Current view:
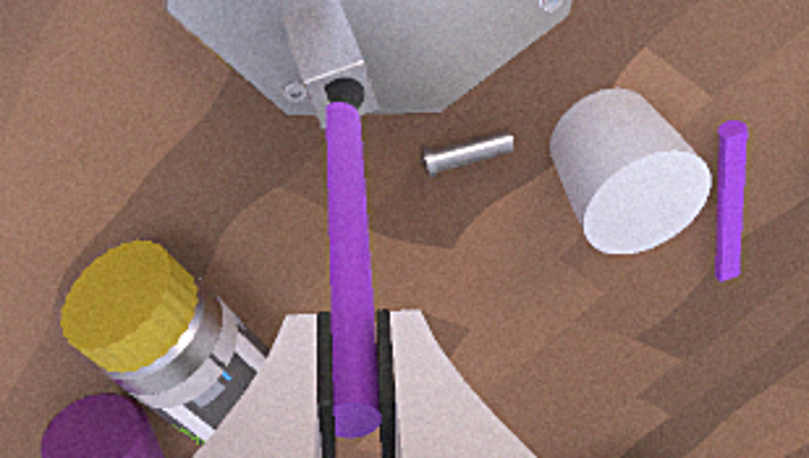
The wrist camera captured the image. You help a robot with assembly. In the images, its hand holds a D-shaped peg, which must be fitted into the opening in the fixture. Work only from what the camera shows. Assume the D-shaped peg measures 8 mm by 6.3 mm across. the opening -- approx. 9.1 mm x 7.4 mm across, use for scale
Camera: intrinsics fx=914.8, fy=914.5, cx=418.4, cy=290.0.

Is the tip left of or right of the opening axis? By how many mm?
2.2 mm left

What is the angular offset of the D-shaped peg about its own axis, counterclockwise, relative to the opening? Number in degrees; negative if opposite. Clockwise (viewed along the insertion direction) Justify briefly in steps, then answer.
Across its tip, its midline runs from (321, 120) to (355, 119)
Matched to the opening, that would run from (322, 124) to (355, 116)
So it's rolled about 14° clockwise
=> -14

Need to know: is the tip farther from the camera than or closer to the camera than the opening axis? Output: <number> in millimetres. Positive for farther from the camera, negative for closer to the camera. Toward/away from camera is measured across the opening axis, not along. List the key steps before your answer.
Tip at (338, 120), opening at (342, 96)
Gap along the axis ≈ 11.5 mm
Pushed straight in, it lands at (326, 85)
Its miss has a component of 16.3 px closer to the camera
Scale that way ≈ 4.24 px/mm
Offset = 16.3 / 4.24 = 3.8 mm
=> -3.8

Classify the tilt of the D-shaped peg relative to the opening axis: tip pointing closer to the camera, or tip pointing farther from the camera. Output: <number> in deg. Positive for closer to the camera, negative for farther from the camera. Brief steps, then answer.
If it were straight, the D-shaped peg would be seen about 38° from end-on
It's seen about 35° from end-on
Its tail end leans 38 - 35 = 3° closer to the camera, so its tip points farther from the camera
=> -3

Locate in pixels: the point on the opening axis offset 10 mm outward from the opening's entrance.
(353, 127)

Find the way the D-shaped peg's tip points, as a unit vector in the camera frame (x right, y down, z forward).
[-0.09, -0.72, 0.69]

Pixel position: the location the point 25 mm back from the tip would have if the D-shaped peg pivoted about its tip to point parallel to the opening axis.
(370, 209)

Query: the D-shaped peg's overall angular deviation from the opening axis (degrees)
11
